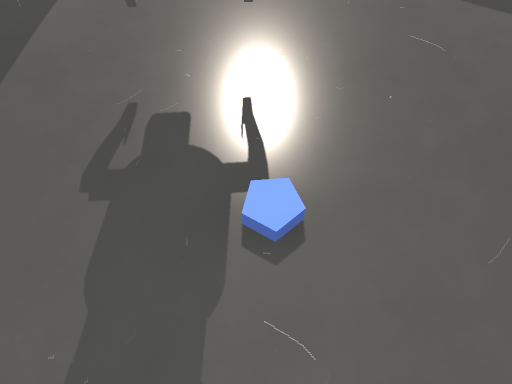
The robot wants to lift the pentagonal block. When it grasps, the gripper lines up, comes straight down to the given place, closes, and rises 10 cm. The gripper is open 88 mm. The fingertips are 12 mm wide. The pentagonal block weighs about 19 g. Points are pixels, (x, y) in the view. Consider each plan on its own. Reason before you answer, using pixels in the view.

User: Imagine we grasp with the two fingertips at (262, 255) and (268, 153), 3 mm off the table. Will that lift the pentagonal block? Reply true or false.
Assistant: Way in: clear.
The fingers overlap it by 13 mm from their tips.
Width at the pads: 40 mm
Once gripped, the pads press on it about 20° from head-on.
Weight: about 19 g
Center of mass: (272, 207), 5 mm horizontally from the middle of where it's gripped
The pads can hold that.
Answer: true

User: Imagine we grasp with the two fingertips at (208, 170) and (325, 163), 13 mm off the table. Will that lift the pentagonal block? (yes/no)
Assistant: Way in: clear.
Between the pads: nothing. They close 7 mm to the side of it.
Answer: no
